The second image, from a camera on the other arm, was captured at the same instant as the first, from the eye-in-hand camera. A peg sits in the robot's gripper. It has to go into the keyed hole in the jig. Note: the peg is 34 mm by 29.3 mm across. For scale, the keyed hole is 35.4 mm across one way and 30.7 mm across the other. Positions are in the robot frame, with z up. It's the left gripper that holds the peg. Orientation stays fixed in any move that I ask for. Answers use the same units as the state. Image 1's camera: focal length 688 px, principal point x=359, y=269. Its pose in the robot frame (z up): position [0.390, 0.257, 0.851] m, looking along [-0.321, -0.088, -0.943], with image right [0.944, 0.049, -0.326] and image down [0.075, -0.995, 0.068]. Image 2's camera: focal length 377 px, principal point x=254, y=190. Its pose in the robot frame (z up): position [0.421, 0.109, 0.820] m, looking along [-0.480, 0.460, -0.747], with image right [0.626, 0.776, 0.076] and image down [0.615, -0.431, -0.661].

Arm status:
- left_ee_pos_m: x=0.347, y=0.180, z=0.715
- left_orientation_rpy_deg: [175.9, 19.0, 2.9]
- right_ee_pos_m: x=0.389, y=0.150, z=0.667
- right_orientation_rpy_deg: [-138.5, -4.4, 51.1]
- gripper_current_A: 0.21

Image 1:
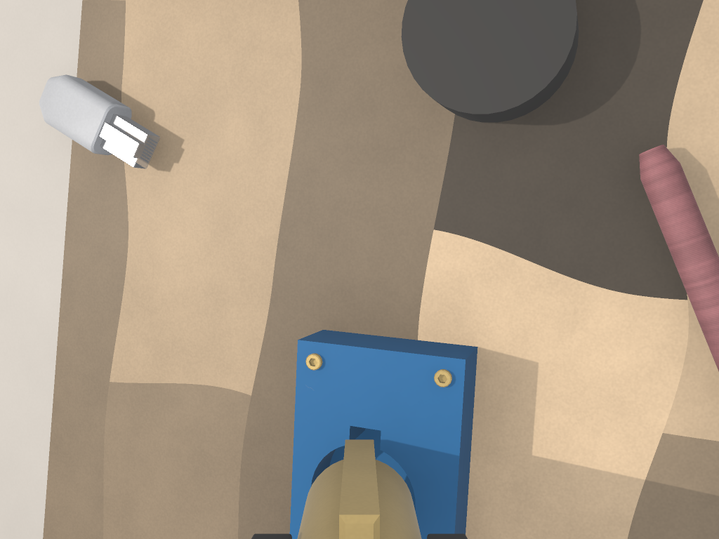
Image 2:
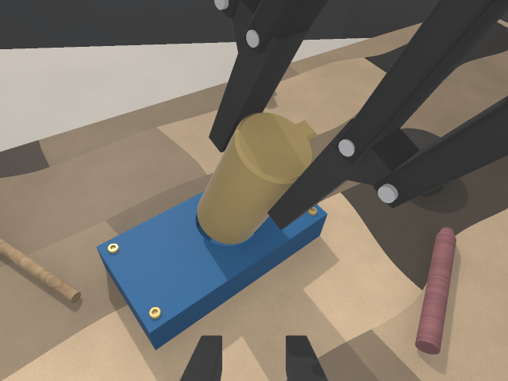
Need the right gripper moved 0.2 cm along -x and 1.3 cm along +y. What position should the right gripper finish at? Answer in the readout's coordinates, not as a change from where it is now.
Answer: x=0.387, y=0.163, z=0.667

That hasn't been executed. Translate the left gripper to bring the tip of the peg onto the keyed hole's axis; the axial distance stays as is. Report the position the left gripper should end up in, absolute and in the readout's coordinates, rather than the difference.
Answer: x=0.346, y=0.181, z=0.715
